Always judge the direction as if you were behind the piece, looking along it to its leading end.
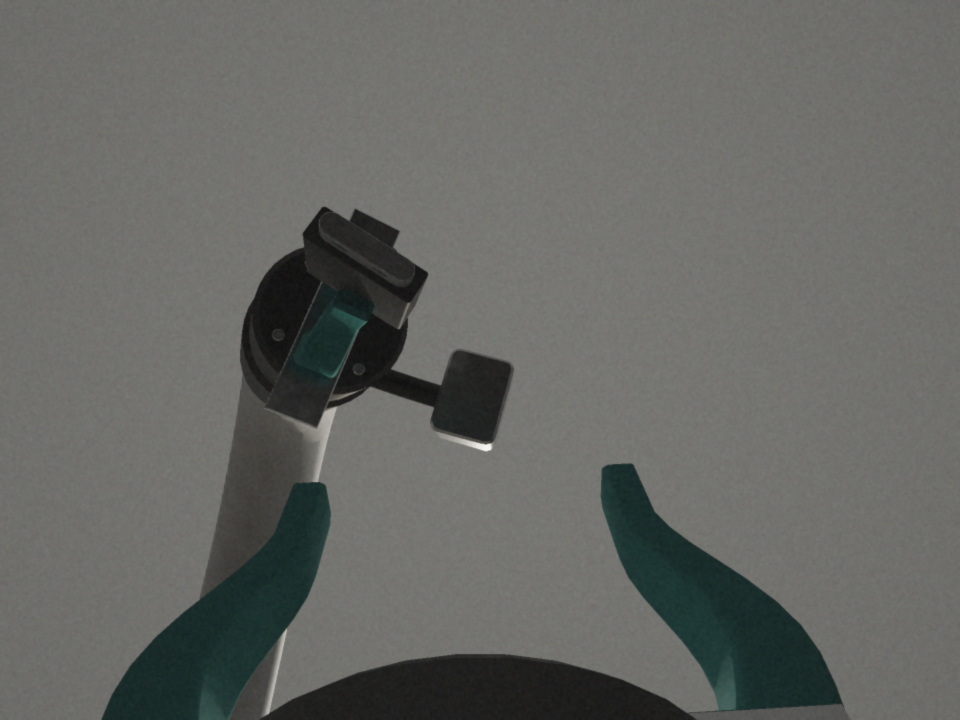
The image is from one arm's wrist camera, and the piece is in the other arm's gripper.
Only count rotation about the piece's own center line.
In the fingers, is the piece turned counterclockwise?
yes
